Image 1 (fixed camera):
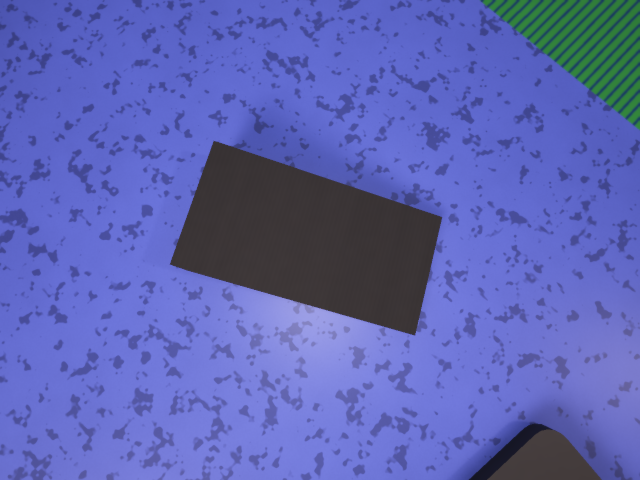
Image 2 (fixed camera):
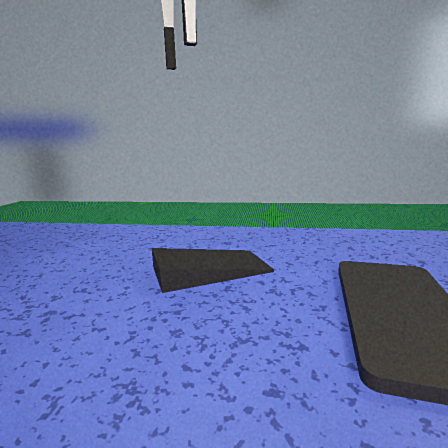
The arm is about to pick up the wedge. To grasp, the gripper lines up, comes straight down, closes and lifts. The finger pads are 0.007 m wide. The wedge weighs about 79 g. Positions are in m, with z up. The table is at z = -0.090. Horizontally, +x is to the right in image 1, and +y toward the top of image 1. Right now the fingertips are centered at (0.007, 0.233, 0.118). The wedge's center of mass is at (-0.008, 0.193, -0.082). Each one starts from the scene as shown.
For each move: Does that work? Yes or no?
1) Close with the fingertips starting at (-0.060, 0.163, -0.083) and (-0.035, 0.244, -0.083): Yes
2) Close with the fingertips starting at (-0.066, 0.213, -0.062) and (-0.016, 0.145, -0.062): No
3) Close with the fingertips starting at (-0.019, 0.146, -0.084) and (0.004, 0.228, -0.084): Yes
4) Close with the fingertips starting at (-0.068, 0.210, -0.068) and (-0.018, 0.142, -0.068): No
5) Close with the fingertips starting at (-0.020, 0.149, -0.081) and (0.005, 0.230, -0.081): Yes
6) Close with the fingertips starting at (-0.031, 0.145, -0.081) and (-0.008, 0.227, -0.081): Yes
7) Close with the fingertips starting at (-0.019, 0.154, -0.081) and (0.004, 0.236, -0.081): Yes
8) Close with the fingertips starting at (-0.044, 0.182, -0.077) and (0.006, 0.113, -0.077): No
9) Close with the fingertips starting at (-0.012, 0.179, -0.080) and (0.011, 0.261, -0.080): No
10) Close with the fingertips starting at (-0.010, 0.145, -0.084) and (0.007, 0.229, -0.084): Yes
